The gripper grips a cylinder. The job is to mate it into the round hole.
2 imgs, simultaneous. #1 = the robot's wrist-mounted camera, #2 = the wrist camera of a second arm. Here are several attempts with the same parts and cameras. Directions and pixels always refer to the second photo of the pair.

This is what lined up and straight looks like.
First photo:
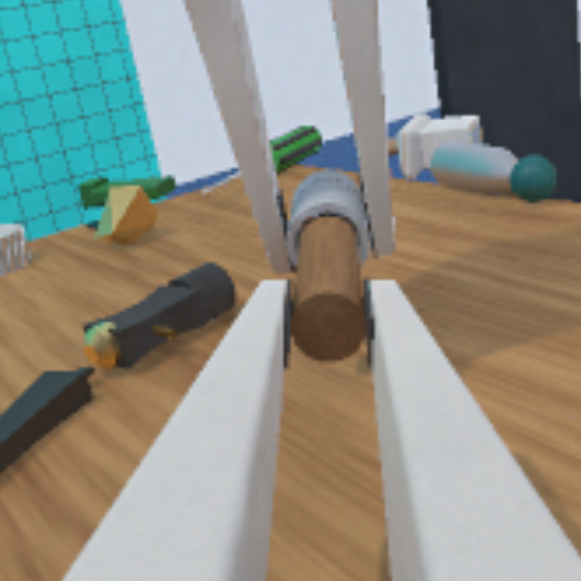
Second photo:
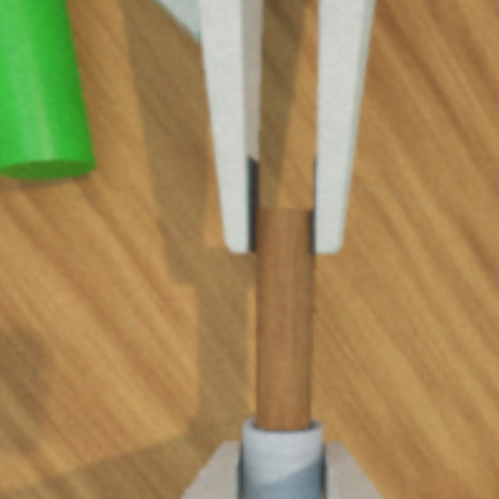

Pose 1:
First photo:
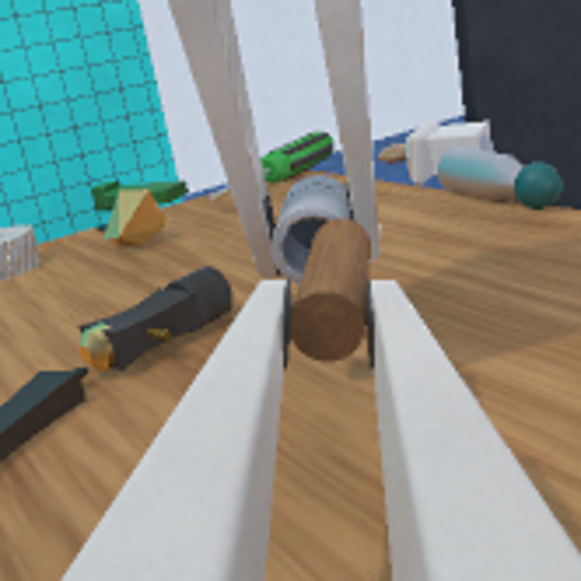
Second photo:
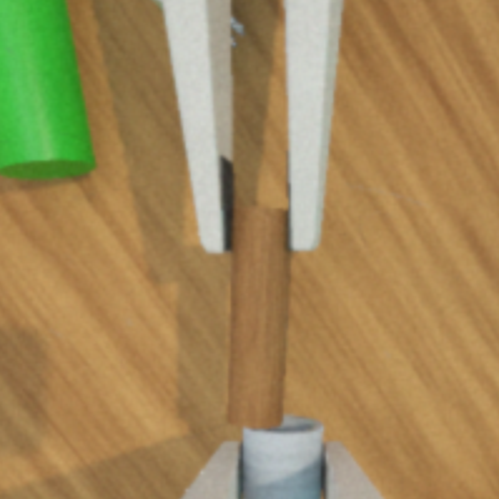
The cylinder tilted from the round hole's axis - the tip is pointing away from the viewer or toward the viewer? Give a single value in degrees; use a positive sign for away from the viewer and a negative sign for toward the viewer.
0.9
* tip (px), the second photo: (254, 421)
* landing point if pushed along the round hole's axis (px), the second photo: (254, 423)

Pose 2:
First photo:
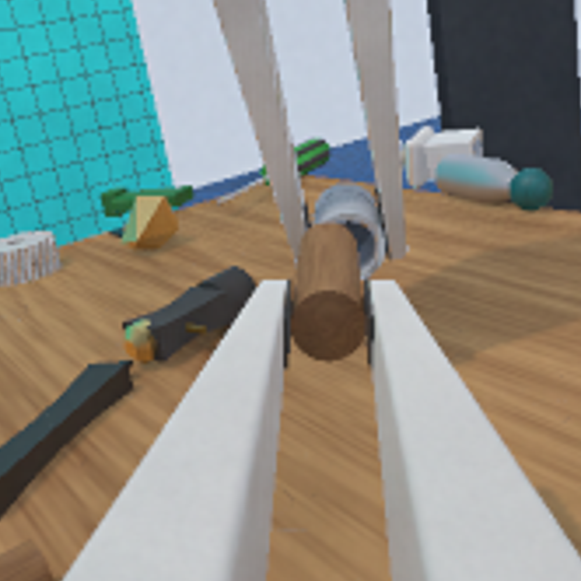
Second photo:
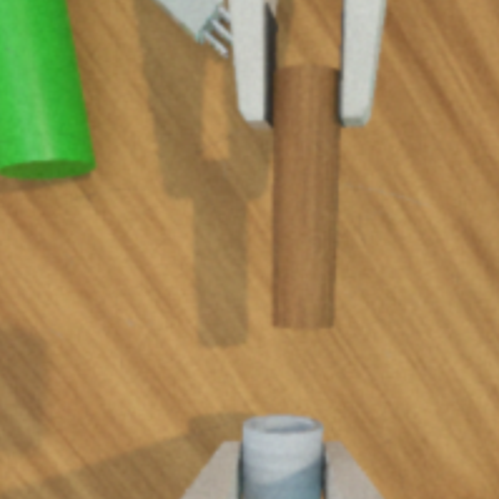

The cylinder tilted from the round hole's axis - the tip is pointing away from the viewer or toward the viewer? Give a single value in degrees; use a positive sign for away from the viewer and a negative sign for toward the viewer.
1.5
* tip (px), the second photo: (302, 325)
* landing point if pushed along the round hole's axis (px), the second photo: (300, 433)

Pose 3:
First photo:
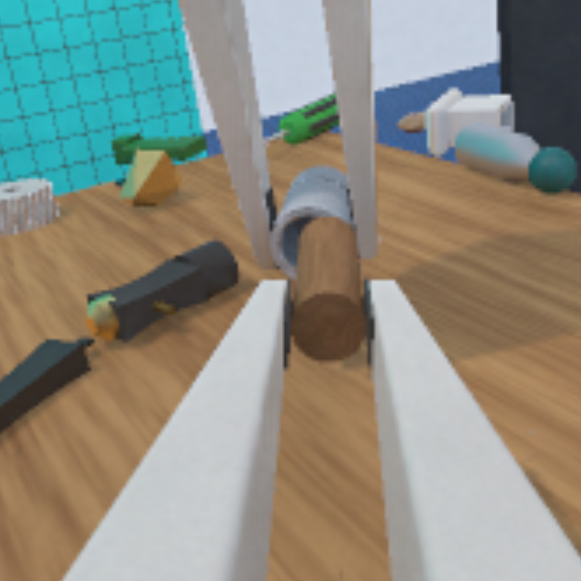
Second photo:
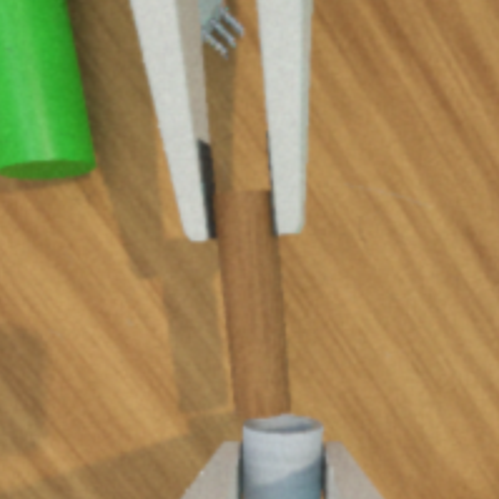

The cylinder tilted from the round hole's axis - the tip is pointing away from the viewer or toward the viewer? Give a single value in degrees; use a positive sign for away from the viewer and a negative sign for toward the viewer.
2.9
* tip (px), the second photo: (263, 410)
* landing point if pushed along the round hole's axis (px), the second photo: (263, 425)
